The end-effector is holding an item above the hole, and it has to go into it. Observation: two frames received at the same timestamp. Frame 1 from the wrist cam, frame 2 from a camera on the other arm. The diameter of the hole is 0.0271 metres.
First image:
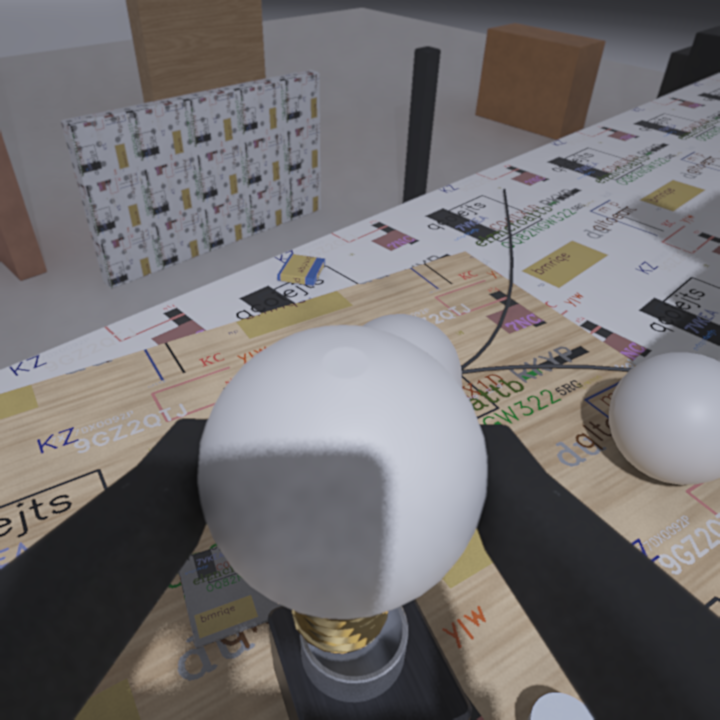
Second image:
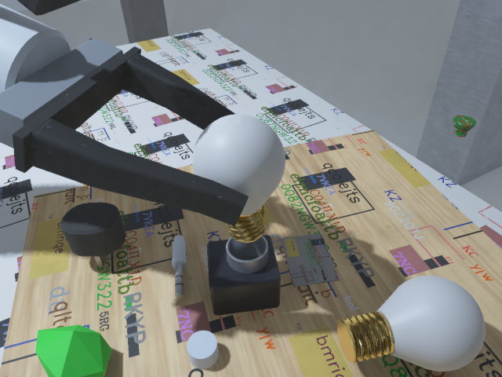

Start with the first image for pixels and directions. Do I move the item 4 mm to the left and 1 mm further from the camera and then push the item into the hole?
Not yet. That move goes the wrong way. Swing the item's top 3° further from the camera, pivoting on its leading end. Shift the item 4 mm to the right and 1 mm further from the camera. Then slide it straight in.
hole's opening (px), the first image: (354, 626)
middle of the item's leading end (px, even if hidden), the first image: (340, 606)
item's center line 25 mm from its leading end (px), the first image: (341, 556)
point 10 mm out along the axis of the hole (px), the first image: (355, 607)
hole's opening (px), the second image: (247, 245)
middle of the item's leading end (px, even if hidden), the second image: (247, 230)
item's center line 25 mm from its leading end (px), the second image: (244, 203)
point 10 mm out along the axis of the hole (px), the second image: (246, 235)
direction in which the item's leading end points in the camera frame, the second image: [0.07, 0.79, 0.61]
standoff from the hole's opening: 11 mm
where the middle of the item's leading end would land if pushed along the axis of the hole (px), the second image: (247, 241)
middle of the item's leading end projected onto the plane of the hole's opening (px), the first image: (340, 628)

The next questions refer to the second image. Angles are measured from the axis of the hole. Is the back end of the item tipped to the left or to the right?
left

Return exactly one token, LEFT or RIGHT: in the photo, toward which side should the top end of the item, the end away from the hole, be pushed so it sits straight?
RIGHT

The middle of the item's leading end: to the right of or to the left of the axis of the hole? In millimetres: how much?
right, 1 mm
